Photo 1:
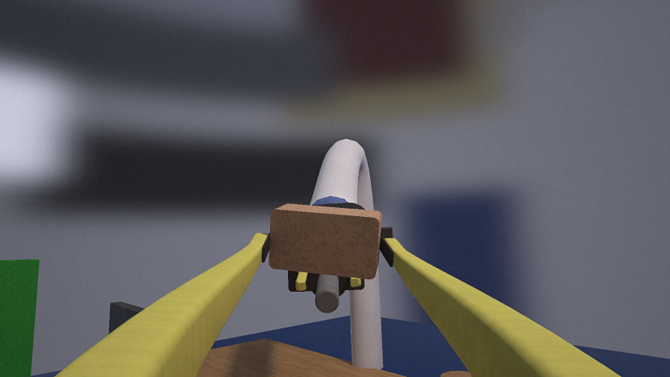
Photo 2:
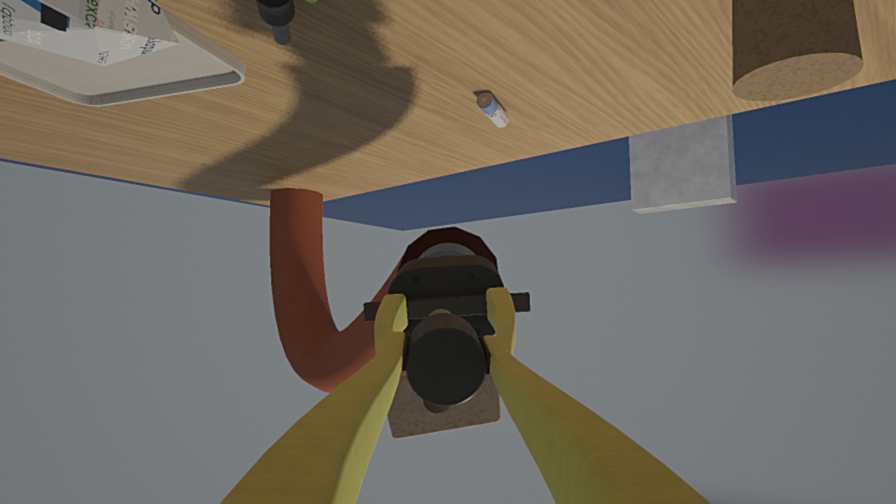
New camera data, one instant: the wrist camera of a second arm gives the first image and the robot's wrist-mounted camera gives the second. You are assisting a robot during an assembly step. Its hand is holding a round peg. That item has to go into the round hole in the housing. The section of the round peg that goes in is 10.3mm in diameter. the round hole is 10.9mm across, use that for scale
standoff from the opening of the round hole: 3 mm
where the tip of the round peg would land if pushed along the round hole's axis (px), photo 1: (325, 304)
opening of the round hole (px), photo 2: (438, 398)
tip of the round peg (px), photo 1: (327, 301)
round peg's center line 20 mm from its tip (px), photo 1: (327, 287)
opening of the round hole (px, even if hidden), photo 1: (323, 237)
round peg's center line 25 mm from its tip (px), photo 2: (443, 341)
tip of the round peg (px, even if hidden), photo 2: (440, 323)
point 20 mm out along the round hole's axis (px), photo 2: (450, 423)

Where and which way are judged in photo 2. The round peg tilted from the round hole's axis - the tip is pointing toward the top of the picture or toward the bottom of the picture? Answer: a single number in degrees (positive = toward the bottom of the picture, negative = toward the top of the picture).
2.7

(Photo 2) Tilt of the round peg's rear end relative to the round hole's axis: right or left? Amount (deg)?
left, 10.3°

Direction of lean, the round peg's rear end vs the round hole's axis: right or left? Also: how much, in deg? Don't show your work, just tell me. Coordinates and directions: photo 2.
left, 10.3°
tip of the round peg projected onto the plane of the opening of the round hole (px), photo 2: (439, 321)
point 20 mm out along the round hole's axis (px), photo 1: (332, 228)

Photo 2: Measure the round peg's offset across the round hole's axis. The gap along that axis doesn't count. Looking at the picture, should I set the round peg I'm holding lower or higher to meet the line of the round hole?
lower
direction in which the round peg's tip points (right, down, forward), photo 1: [0.00, 0.05, -1.00]

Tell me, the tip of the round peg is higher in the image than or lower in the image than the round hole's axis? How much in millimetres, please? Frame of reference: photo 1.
lower, 28 mm
